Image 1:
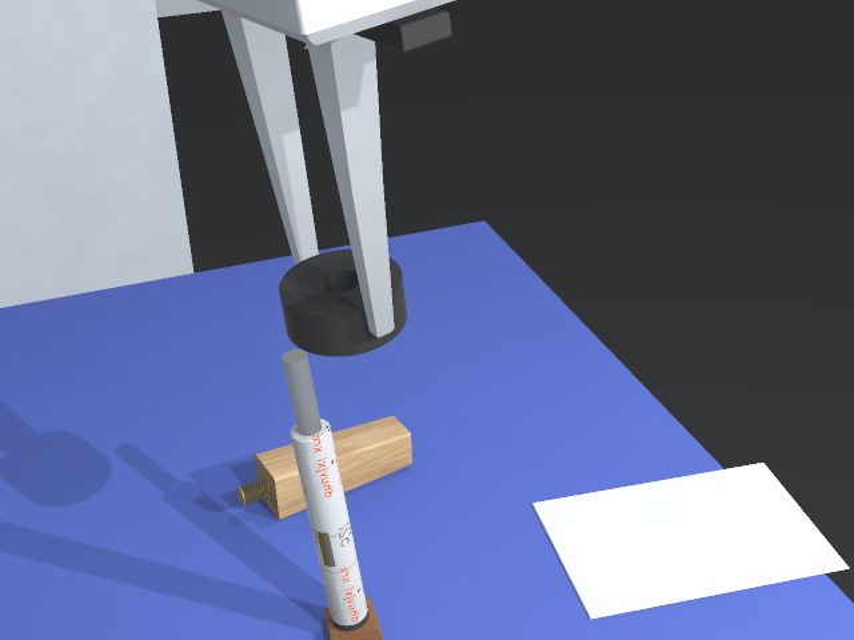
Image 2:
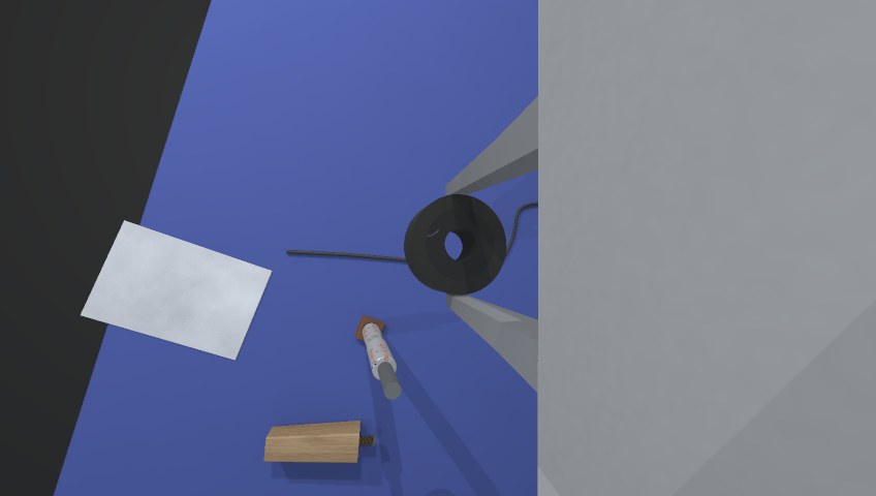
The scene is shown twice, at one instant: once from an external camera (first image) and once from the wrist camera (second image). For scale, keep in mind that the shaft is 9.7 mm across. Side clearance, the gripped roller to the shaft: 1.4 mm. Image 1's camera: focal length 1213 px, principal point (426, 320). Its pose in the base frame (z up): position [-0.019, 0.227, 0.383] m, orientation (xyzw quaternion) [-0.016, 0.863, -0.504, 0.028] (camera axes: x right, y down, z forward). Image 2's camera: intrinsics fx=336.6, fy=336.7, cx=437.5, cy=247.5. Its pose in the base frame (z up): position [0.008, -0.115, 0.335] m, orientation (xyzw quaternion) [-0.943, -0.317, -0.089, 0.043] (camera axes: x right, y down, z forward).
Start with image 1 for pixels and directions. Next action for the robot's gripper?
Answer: Tilt the gripped roller's rear end 3.4 deg away from the camera, pivoting on its leading end. Shift the gripped roller 19.8 mm left and 79.6 mm away from the camera. Then push it straight on.
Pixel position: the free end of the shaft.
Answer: (294, 356)
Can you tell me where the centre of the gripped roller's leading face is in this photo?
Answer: (347, 322)
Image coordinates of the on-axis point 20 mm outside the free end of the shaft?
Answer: (284, 311)
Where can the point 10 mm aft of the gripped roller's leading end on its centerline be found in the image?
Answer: (342, 295)
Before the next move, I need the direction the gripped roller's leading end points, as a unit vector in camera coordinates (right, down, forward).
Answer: [0.09, 0.83, 0.55]
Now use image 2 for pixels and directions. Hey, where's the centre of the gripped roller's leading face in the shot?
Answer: (448, 246)
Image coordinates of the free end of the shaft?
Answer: (392, 390)
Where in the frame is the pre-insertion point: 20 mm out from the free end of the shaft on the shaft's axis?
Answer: (398, 407)
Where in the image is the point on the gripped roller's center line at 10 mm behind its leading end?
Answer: (456, 245)
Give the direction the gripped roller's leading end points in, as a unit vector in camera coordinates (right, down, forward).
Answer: [-0.28, 0.06, 0.96]
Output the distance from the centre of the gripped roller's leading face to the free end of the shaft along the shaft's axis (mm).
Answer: 55.8
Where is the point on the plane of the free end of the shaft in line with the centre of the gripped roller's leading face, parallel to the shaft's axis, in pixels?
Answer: (417, 246)
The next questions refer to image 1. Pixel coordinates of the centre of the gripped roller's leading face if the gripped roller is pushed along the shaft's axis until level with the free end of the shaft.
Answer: (373, 467)
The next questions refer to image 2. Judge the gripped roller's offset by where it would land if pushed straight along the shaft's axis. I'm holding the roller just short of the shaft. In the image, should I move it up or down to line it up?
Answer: down
